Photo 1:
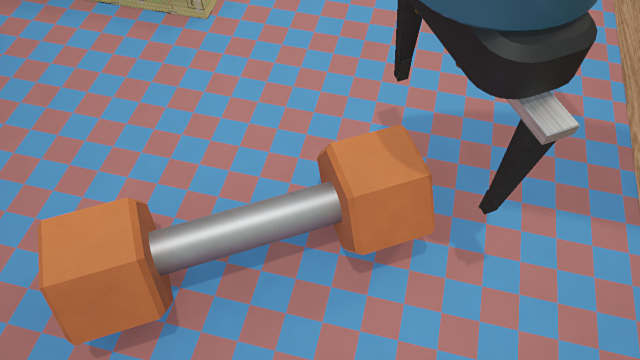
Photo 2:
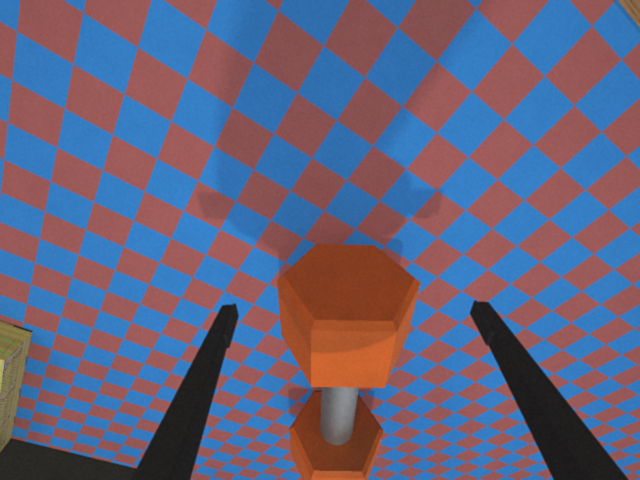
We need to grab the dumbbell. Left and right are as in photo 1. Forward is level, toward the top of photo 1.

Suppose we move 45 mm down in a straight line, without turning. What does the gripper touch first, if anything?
Nothing
